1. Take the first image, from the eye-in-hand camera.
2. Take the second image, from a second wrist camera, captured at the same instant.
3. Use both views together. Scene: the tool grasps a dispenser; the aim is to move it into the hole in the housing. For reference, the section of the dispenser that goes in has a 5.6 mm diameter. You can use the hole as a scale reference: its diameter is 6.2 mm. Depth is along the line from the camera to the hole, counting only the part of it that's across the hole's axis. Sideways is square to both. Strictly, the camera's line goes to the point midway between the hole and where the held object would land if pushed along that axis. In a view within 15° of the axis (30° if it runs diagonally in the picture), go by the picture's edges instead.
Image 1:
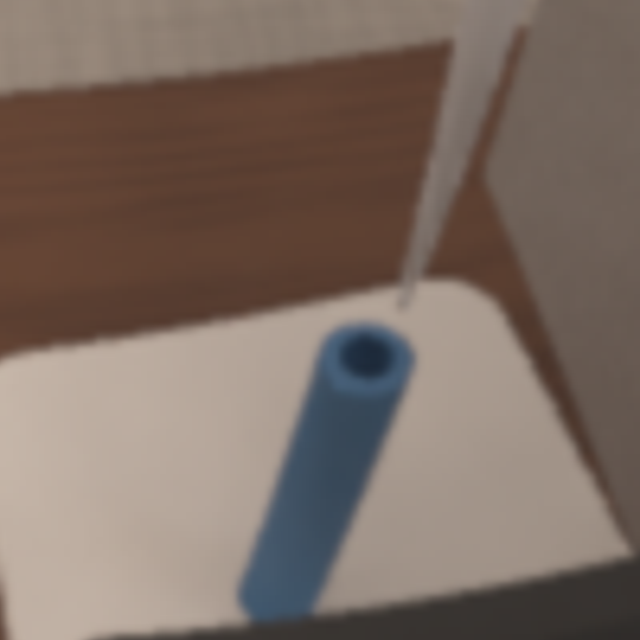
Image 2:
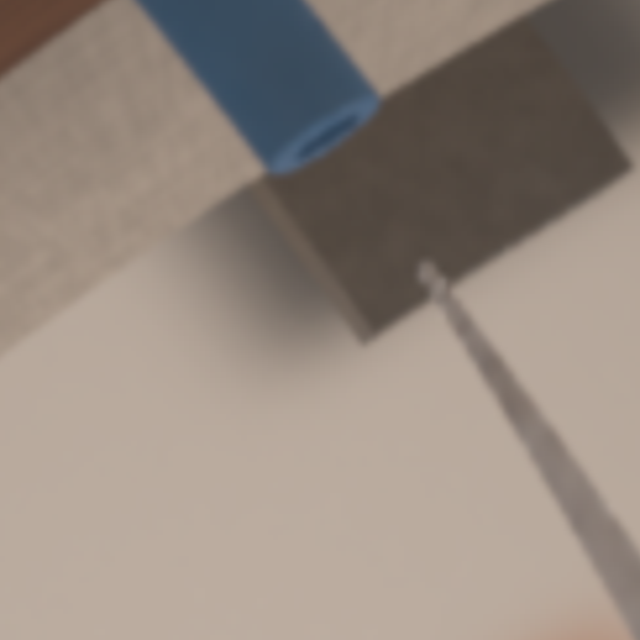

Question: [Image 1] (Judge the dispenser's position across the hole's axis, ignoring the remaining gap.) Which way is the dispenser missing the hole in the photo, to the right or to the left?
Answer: It's missing it to the right.
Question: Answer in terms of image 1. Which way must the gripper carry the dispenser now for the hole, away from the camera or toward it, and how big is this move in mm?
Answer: Away from the camera, 2.6 mm.
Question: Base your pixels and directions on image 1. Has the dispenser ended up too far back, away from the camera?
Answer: No
